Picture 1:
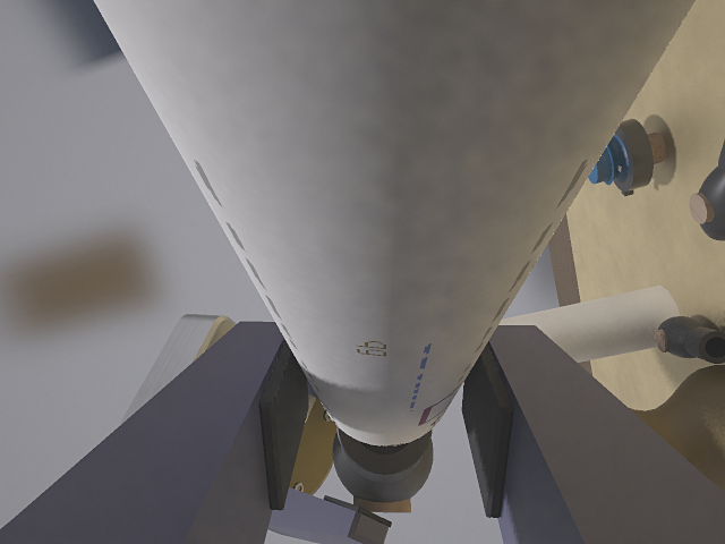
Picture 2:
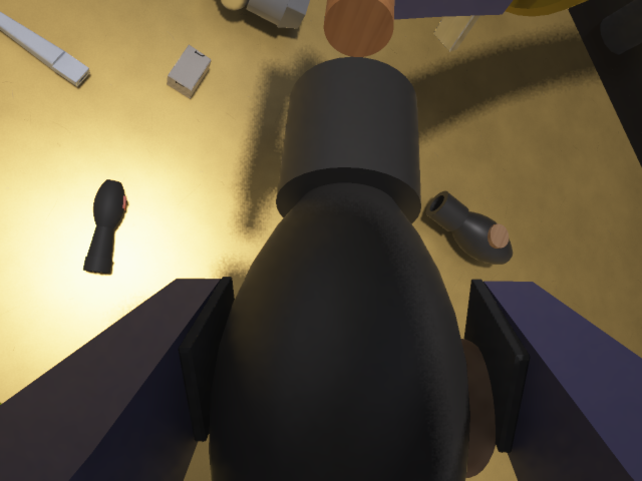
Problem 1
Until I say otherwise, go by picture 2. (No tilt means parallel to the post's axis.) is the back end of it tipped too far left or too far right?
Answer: right

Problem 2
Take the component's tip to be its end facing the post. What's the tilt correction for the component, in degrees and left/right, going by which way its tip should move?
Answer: 2° right

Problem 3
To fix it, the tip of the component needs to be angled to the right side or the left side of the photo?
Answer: It needs to be angled to the right side.
